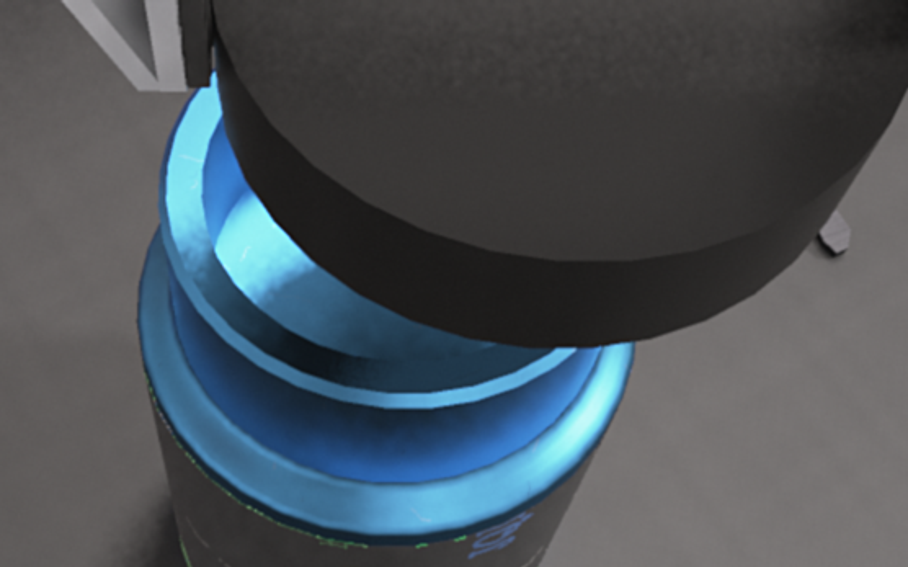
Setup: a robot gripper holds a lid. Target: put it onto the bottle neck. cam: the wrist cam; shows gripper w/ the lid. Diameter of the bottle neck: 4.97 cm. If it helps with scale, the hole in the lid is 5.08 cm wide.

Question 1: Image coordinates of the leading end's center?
(536, 68)
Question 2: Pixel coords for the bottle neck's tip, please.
(401, 183)
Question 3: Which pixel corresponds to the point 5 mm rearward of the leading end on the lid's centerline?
(546, 27)
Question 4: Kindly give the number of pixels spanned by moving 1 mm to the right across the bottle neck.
9.9
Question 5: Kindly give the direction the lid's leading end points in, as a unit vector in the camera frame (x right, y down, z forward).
[0.00, 0.38, 0.92]
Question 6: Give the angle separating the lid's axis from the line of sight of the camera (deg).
41 degrees
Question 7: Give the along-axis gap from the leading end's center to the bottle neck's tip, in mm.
23.8 mm
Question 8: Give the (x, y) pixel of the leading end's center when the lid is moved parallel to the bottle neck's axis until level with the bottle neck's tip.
(496, 228)
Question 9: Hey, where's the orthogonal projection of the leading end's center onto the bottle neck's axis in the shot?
(422, 18)
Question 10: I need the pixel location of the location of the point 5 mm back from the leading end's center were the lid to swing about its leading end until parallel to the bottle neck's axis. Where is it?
(546, 27)
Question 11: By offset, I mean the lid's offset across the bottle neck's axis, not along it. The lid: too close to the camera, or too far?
Too close
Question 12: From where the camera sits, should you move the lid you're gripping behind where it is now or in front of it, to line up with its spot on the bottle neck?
Behind
